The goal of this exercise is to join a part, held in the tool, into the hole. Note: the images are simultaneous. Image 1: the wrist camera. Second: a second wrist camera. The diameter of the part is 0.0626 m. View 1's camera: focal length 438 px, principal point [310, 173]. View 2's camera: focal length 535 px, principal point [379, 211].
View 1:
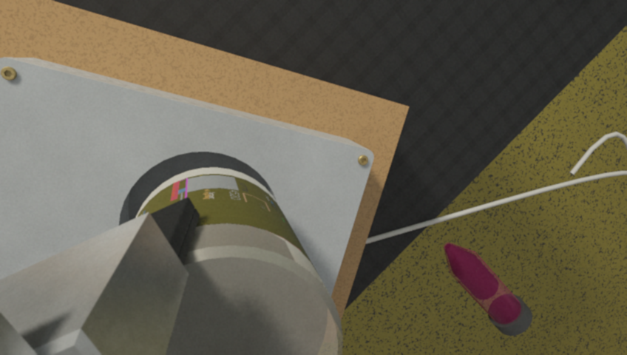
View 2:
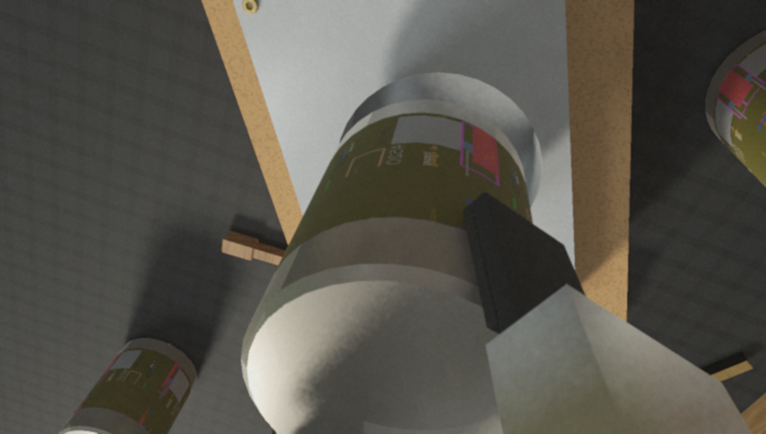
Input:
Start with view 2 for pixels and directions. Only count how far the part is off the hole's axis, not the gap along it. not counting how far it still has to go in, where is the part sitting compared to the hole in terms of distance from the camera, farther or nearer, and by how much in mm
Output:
nearer, 1.9 mm

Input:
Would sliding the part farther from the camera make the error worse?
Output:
No

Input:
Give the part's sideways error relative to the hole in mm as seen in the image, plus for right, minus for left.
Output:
-3.0 mm

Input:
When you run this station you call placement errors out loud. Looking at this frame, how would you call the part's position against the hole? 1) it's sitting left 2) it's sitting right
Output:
1
